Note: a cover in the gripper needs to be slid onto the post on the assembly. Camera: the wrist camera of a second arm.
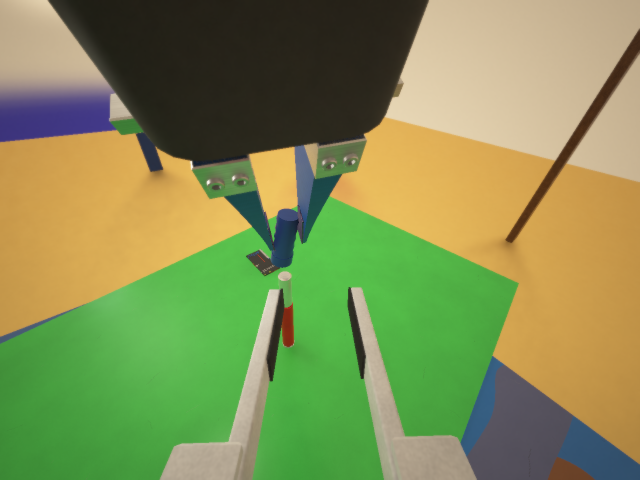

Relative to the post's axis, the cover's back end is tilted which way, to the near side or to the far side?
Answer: near side

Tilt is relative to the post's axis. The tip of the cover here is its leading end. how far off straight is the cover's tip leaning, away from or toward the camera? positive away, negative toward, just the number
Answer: +4°

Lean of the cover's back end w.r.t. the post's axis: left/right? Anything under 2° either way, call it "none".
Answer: right

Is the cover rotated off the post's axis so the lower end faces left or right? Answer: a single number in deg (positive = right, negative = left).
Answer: -9

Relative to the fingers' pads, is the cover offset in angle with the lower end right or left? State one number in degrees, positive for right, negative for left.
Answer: -15

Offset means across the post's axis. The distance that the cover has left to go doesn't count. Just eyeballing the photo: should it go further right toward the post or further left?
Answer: It should go further right.

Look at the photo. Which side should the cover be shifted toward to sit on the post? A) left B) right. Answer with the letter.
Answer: B

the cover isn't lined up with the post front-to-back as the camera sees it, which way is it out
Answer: back, away from the camera

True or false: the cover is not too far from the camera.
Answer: False

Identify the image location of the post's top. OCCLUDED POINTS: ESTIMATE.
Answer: (284, 275)

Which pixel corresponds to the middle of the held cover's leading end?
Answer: (281, 260)

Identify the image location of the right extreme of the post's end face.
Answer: (290, 274)

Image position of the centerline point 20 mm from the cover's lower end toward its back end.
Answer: (284, 242)

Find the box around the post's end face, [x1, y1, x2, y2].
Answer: [279, 271, 290, 278]

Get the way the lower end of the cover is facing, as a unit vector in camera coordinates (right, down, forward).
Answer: [-0.21, 0.75, 0.63]

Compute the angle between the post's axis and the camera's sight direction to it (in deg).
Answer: 45

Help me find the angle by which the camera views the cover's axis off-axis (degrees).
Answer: 45

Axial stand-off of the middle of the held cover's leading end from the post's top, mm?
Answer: 14 mm

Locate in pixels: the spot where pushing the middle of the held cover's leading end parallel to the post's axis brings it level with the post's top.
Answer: (282, 272)

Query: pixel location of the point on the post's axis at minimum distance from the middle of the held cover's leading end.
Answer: (284, 262)

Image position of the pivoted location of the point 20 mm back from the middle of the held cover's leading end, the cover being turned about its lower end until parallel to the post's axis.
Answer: (280, 241)

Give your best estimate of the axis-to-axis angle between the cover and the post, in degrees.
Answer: 10
